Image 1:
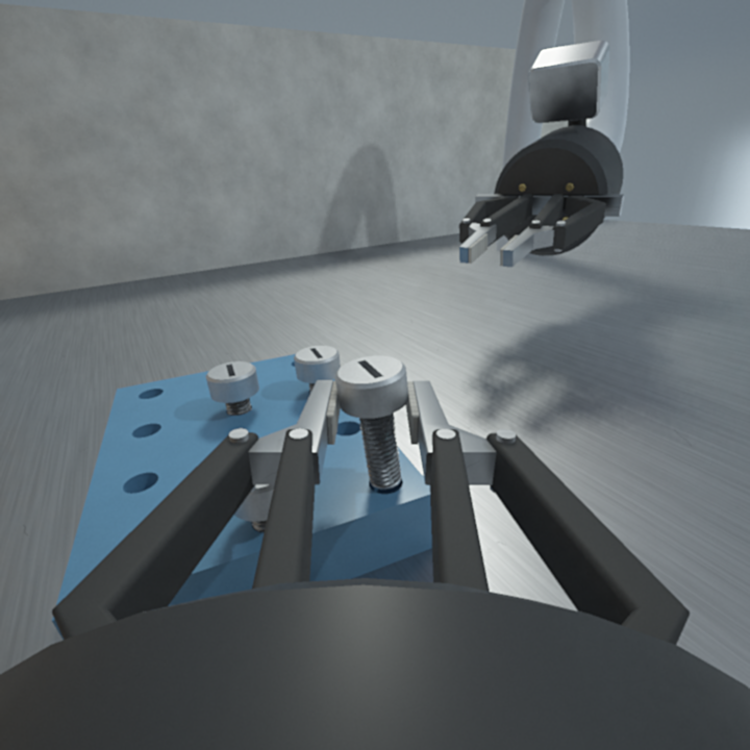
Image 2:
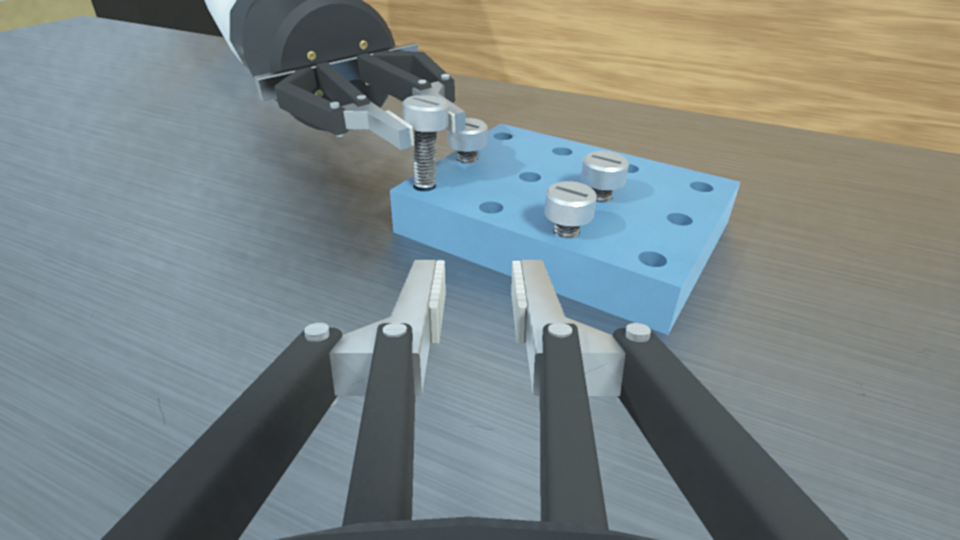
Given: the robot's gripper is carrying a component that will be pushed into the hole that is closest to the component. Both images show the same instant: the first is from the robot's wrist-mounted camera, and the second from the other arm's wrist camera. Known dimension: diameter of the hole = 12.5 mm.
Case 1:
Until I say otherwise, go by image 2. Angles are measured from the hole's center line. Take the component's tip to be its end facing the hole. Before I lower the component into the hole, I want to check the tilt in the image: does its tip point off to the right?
No
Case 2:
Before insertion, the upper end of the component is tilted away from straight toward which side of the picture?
Right
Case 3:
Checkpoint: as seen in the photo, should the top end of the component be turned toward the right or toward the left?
left
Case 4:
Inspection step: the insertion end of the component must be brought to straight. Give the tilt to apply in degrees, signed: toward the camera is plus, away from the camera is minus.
-2°
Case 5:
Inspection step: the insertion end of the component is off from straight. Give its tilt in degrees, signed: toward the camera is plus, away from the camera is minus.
2°
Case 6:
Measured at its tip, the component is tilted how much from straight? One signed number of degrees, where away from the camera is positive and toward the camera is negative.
-2°
